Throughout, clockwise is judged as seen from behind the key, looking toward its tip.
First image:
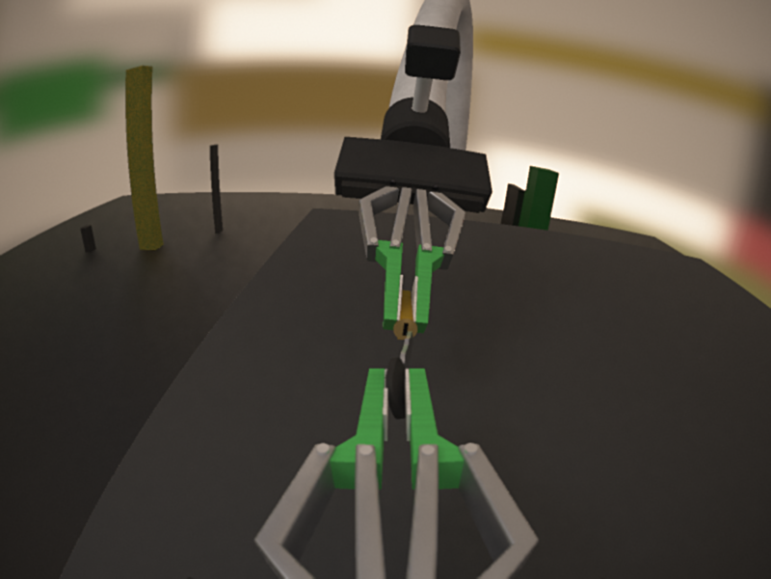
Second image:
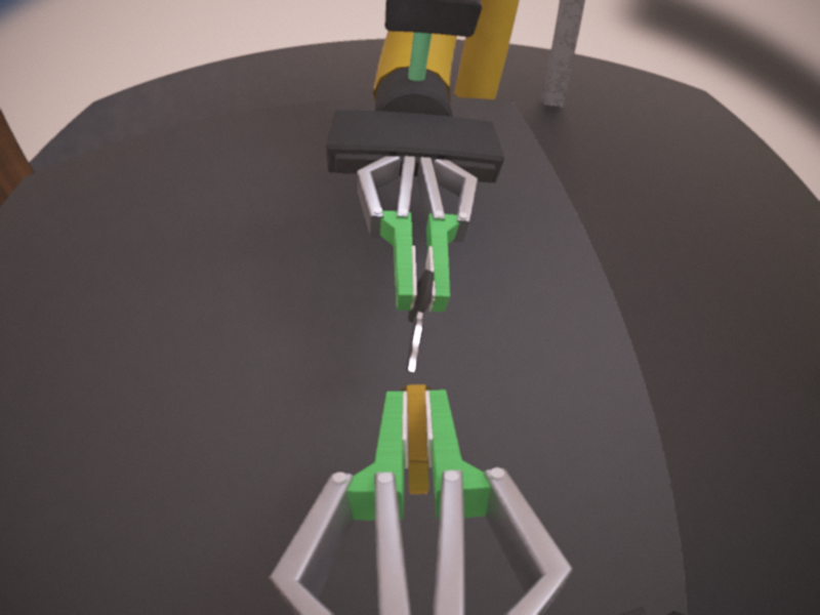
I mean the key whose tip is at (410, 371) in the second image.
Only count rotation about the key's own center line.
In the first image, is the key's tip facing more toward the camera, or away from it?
away

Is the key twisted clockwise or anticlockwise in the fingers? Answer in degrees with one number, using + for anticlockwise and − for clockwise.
15
